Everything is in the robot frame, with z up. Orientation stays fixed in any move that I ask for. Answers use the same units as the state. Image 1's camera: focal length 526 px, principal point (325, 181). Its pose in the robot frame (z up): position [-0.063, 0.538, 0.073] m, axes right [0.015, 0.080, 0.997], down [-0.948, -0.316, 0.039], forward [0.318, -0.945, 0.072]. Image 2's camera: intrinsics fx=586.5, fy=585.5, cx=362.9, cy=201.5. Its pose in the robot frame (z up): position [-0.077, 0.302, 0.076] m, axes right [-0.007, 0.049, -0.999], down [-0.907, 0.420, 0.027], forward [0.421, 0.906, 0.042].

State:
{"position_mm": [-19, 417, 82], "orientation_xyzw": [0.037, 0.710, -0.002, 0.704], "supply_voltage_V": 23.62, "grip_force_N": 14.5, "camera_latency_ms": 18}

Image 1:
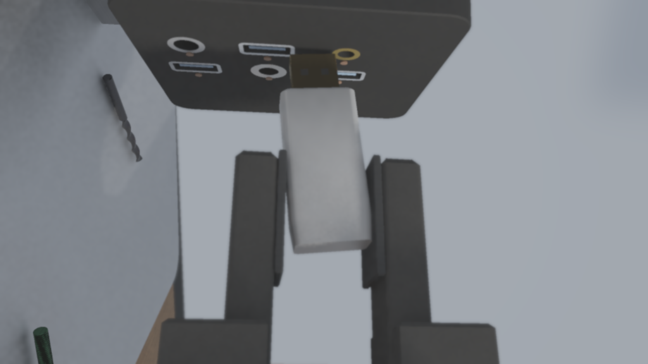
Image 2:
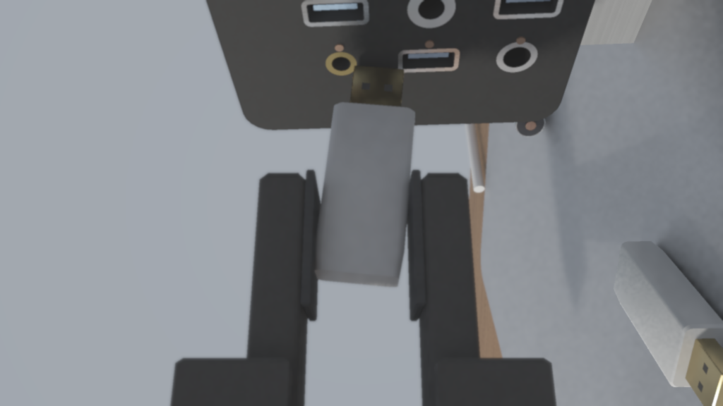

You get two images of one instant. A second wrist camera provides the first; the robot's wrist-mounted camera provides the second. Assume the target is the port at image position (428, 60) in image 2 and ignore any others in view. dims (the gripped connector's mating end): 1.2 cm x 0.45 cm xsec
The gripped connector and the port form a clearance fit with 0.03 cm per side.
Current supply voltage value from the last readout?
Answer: 23.62 V
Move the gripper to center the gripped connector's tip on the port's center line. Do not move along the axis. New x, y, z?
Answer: [-19, 416, 70]
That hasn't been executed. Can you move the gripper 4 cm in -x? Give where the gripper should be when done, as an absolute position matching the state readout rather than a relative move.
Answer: [-59, 417, 82]
